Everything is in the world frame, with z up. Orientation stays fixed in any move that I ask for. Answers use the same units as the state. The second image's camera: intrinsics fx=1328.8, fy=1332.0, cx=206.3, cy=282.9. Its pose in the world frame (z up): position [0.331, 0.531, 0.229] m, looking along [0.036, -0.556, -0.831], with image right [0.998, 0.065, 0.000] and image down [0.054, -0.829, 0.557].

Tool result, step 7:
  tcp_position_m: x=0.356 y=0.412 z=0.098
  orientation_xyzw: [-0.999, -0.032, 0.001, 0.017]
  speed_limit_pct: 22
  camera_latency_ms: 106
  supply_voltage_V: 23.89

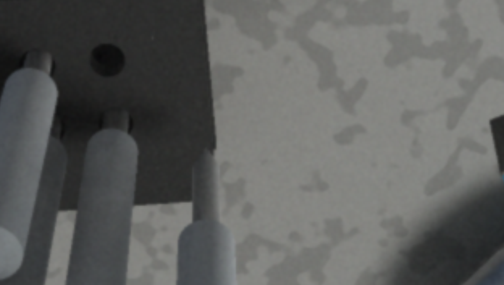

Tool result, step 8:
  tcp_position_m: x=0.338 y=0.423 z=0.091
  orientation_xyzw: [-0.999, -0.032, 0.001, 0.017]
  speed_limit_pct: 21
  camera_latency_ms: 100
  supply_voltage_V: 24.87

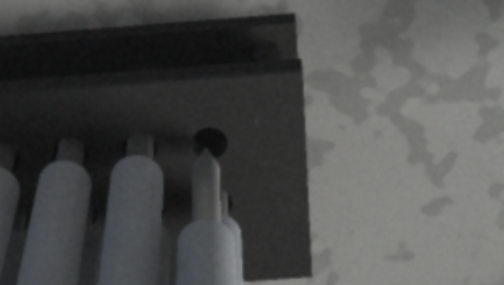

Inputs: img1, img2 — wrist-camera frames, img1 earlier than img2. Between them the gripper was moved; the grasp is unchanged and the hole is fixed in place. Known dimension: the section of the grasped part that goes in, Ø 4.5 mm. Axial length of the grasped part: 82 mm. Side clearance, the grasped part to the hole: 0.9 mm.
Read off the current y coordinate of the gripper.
0.423 m

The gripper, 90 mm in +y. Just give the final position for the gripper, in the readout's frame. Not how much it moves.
x=0.338 y=0.513 z=0.091
